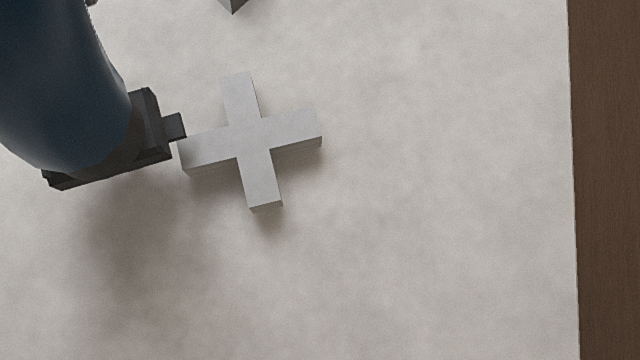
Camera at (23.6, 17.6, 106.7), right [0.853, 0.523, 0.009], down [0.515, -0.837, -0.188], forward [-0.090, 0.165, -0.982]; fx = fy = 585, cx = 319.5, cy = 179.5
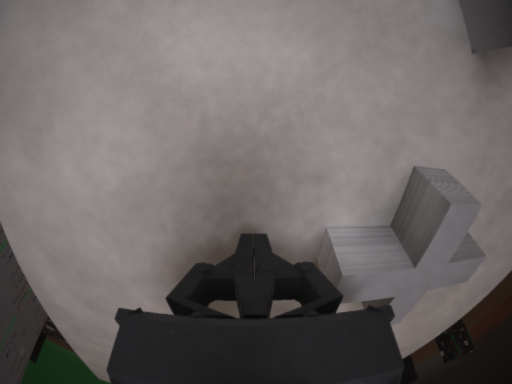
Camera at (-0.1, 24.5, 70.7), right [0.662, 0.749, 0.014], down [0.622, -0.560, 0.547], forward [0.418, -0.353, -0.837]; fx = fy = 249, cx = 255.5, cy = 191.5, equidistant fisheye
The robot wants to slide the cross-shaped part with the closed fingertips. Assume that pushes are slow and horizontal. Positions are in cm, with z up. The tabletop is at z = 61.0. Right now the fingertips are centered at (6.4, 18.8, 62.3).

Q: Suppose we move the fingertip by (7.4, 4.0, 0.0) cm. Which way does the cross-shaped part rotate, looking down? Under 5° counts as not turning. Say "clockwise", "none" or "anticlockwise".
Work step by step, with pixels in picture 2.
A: The push goes from (253, 246) to (382, 272).
In picture 2, it goes mostly right.
The center of mass is at (409, 259). Projected to the push's height, it's at (407, 254).
The push's line passes below the center of mass.
Pushing right, below the center of mass, turns it counterclockwise.
Answer: anticlockwise
